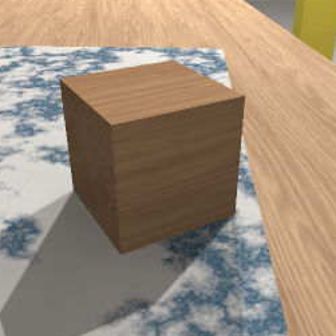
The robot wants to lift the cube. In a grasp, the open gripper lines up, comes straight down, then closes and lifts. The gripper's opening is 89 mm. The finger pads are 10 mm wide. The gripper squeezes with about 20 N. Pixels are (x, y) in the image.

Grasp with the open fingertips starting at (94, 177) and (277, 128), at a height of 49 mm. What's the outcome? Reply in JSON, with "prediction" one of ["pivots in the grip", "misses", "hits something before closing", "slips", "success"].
{"prediction": "misses"}
